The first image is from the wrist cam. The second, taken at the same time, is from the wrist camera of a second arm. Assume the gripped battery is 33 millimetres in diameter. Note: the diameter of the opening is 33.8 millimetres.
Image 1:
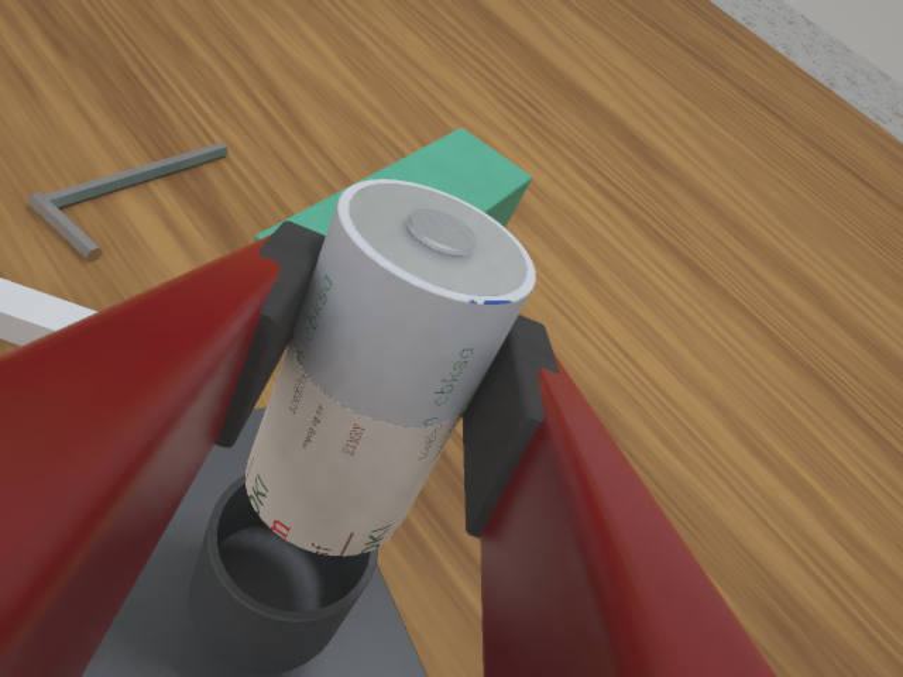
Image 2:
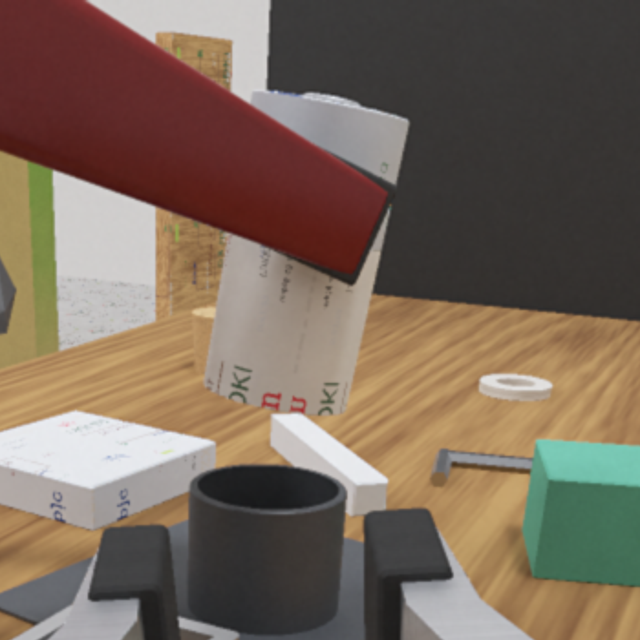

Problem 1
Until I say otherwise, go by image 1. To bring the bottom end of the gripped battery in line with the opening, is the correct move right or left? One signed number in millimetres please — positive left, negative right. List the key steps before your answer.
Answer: Tip at (328, 486), opening at (296, 536)
Gap along the axis ≈ 21.6 mm
Pushed straight in, it lands at (303, 537)
Its miss has a component of 6.4 px right
Scale that way ≈ 4.57 px/mm
Offset = 6.4 / 4.57 = 1.4 mm
=> 1.4

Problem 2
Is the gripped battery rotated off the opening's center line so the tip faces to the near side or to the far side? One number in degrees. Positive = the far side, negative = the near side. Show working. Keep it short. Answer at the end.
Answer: Tip at (328, 486)
50 mm back along its center line: (416, 290)
If it were straight, that would be at (409, 318)
The difference has a component of 30.8 px to the far side
At about 4.09 px/mm, that's 30.8 / 4.09 = 7.5 mm
Its back end leans asin(7.5 / 50) = 9° that way, so its tip points to the near side
=> -9

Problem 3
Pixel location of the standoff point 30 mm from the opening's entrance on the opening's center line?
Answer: (332, 461)

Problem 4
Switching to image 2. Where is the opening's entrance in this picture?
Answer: (268, 486)

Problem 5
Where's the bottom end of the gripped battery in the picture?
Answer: (274, 397)

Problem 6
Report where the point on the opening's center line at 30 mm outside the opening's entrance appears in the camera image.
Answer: (274, 358)

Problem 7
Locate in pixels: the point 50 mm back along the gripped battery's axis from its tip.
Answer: (320, 162)

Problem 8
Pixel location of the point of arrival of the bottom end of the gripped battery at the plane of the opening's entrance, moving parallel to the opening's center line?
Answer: (270, 488)

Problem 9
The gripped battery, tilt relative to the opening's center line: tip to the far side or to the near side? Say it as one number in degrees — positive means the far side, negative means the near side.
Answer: -3

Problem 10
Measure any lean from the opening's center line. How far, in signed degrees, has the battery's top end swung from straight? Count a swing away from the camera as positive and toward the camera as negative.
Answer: +3°

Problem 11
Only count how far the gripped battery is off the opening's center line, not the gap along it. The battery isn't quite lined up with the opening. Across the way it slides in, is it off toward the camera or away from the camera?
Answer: toward

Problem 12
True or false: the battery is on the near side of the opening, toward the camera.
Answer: True
